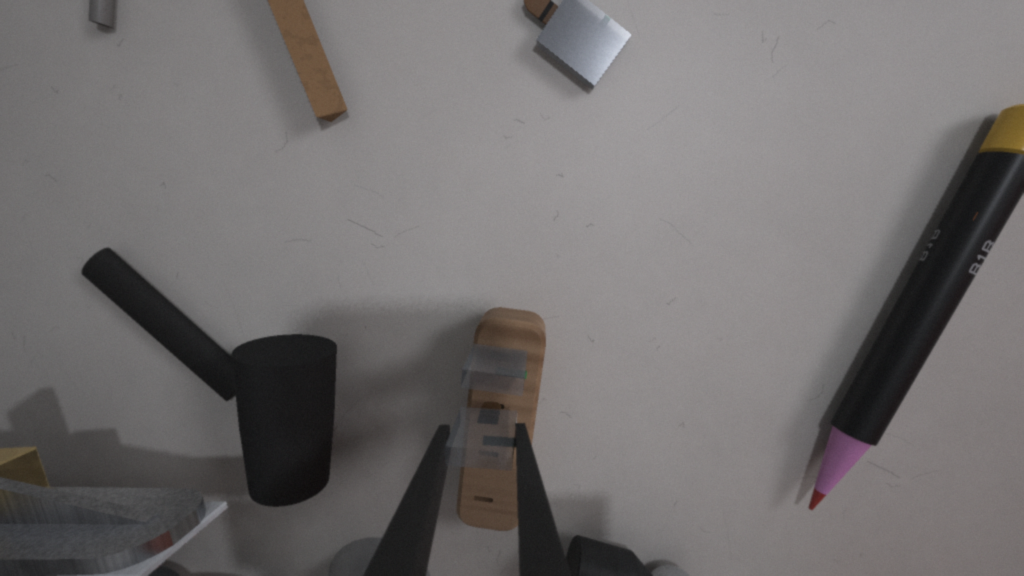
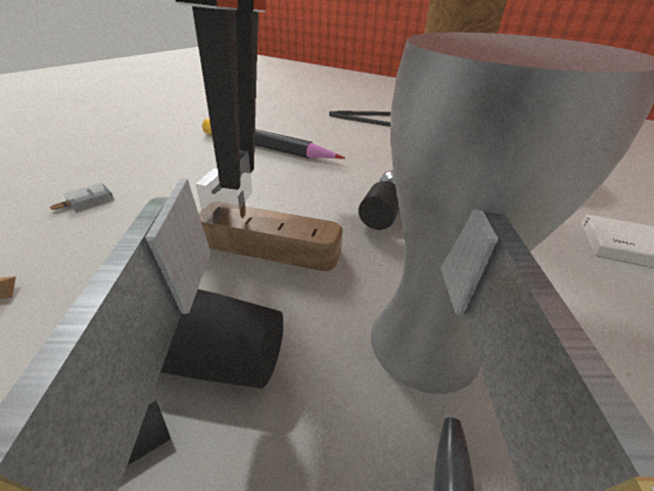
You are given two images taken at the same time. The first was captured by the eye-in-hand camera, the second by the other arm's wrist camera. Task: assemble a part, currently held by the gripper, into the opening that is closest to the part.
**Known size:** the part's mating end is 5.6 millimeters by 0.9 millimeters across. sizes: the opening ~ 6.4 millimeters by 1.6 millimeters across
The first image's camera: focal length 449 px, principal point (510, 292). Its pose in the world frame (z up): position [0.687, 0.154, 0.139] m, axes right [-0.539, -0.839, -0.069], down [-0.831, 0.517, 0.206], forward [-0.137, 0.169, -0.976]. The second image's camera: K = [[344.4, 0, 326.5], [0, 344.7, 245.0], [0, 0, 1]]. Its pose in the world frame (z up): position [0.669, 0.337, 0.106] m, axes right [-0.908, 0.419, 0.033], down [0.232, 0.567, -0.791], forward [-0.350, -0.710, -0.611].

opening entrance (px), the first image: (494, 405)
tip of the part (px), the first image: (492, 402)
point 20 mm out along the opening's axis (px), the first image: (485, 440)
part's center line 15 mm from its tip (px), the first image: (486, 427)
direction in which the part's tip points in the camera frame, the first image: [0.07, -0.21, 0.98]
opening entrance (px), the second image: (248, 220)
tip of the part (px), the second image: (243, 216)
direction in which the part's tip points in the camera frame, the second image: [-0.03, 0.79, 0.61]
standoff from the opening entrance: 2 mm
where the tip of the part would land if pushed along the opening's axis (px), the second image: (244, 220)
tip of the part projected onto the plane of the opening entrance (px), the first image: (493, 399)
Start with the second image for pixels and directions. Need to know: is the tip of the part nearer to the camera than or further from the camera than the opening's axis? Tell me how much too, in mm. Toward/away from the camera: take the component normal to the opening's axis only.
further, 1 mm
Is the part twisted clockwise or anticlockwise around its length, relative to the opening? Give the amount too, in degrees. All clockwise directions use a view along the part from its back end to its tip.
anticlockwise, 5°
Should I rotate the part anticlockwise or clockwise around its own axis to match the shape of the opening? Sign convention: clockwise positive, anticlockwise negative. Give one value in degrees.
5
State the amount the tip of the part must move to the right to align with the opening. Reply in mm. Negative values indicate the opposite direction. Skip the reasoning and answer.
2
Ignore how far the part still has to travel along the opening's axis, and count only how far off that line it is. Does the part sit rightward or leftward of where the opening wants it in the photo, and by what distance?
Leftward, 2 mm
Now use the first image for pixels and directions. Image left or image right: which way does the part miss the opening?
Image left
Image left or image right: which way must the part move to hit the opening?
Image right
